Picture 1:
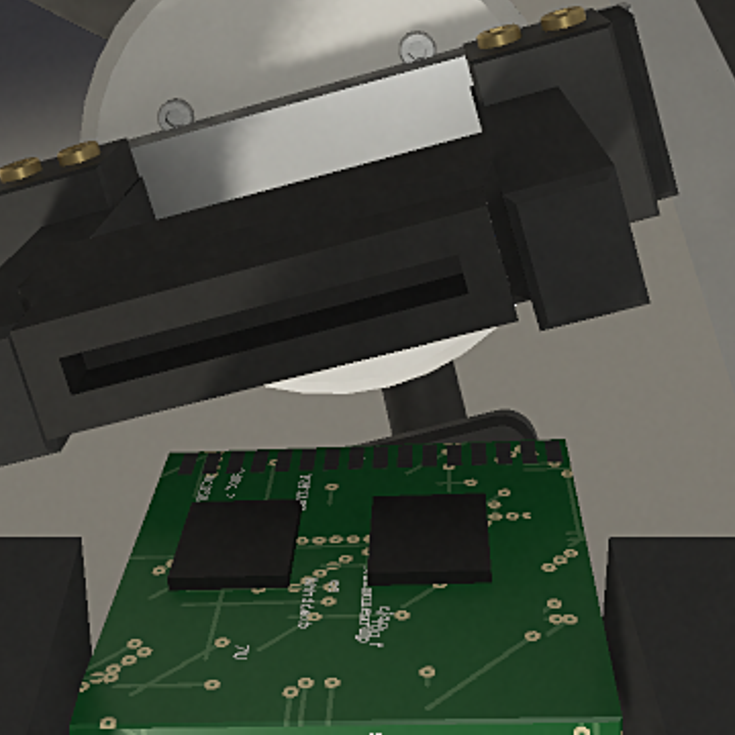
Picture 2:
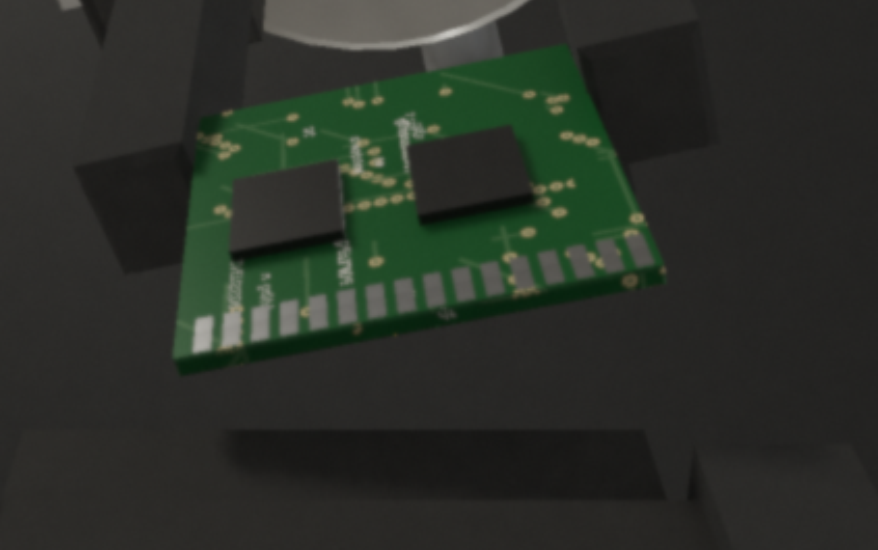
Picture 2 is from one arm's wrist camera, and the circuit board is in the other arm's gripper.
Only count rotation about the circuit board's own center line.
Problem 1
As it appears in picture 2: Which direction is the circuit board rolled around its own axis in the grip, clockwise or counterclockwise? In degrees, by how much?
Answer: clockwise, 4.1°
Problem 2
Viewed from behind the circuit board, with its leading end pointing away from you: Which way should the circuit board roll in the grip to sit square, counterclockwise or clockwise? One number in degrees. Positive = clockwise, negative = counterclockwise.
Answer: 4.1
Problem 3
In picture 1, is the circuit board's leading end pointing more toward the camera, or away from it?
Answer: away
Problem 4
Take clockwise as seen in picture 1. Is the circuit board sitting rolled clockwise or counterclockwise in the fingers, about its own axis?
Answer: counterclockwise
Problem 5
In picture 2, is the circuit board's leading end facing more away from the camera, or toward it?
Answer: toward
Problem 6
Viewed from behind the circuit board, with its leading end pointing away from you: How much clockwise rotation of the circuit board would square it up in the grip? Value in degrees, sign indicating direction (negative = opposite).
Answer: 4.1
